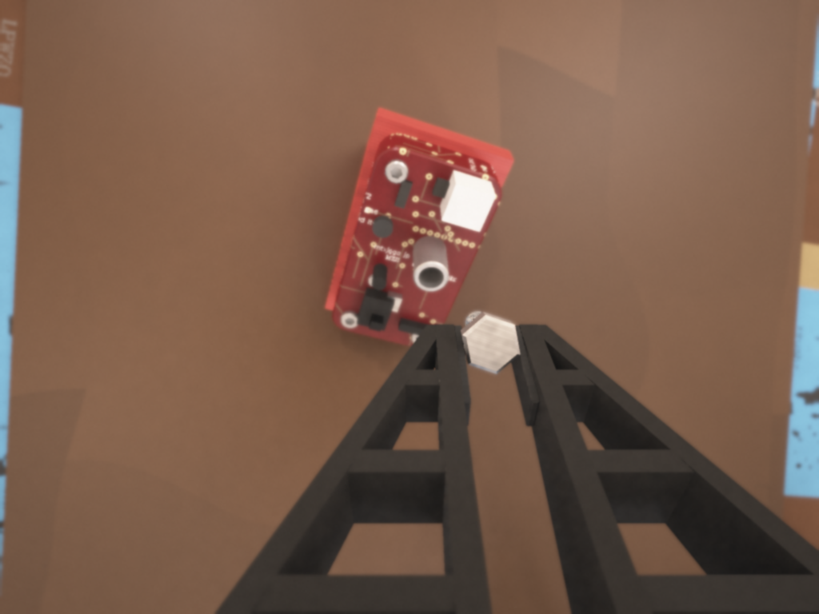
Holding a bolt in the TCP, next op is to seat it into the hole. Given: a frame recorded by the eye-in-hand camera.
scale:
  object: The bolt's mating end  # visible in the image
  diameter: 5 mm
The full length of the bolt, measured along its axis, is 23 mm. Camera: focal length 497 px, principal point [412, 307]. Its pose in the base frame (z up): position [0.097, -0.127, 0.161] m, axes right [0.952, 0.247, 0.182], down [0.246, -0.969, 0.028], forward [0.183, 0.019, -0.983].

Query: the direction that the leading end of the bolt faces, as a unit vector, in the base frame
[0.20, 0.13, -0.97]

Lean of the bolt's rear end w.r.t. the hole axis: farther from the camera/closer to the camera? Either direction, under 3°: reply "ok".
Closer

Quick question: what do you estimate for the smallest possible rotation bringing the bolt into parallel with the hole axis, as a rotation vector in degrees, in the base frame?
[28, 9, 7]

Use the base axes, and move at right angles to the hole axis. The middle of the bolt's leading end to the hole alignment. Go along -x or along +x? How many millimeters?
-x, 5 mm

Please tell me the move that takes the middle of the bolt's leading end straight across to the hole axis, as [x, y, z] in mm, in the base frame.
[-5.1, -8.0, -5.9]

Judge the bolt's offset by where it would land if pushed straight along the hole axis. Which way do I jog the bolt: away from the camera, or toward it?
away

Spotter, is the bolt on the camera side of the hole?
Yes

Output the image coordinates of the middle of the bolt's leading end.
[477, 323]

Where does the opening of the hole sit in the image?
[431, 277]

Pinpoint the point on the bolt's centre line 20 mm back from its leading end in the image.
[489, 342]

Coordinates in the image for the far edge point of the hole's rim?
[432, 288]

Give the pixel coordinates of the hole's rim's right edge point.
[443, 276]

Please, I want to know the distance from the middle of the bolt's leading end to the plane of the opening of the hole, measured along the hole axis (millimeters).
28 mm

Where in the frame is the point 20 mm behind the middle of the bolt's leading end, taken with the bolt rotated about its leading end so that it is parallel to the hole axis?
[491, 402]

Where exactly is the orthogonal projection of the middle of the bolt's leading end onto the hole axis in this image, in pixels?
[435, 354]

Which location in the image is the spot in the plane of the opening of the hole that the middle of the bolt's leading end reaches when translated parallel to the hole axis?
[465, 249]
